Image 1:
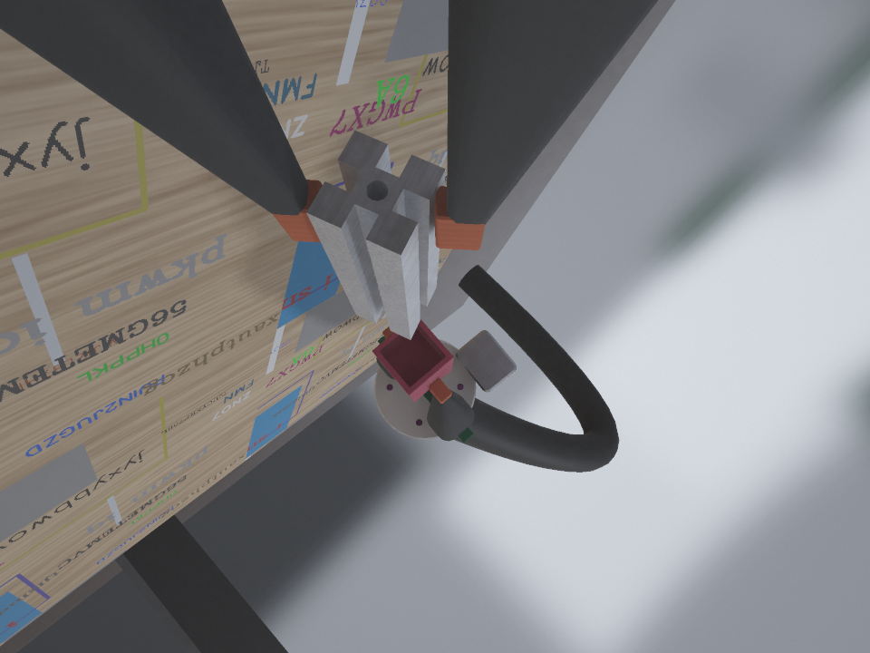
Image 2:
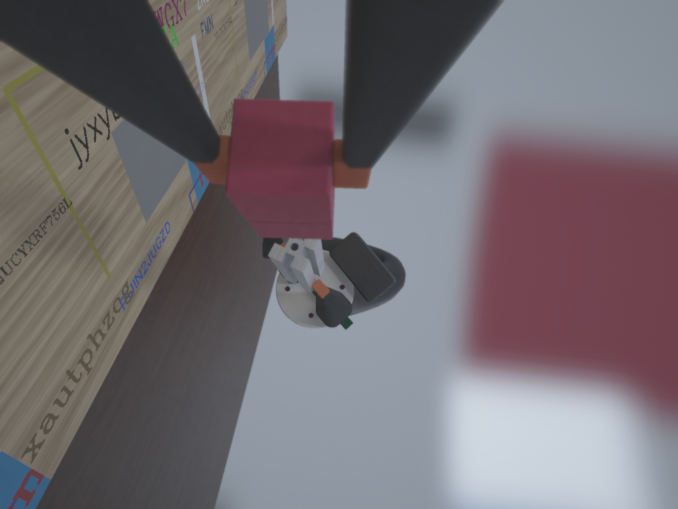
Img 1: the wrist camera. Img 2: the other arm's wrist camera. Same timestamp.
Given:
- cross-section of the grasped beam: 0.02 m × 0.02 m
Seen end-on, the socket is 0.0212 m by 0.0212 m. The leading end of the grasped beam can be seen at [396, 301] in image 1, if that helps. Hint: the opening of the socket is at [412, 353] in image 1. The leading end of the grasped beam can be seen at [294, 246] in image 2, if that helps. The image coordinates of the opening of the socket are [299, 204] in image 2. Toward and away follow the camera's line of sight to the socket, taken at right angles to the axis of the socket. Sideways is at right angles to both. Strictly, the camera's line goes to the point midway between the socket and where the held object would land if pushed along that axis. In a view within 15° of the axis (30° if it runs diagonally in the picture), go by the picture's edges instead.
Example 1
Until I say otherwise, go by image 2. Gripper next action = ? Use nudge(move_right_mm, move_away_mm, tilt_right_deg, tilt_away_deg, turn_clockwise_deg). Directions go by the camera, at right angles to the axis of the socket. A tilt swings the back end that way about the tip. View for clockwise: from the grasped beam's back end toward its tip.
nudge(8.8, 0.0, 1, 2, 24)

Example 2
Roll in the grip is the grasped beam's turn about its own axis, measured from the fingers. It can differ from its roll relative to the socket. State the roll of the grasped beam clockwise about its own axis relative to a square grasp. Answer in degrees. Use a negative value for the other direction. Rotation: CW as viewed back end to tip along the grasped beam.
+21.6
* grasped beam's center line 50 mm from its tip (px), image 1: [385, 239]
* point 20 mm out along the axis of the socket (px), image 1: [410, 345]
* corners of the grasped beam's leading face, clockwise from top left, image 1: [383, 263], [436, 287], [410, 340], [356, 314]
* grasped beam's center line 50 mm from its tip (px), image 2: [302, 266]
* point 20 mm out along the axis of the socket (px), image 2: [303, 219]
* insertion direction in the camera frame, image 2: [0.00, -0.19, -0.98]
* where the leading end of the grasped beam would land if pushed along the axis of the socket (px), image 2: [276, 213]
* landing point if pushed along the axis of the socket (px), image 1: [407, 334]

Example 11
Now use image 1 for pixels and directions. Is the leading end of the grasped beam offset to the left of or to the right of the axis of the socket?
left
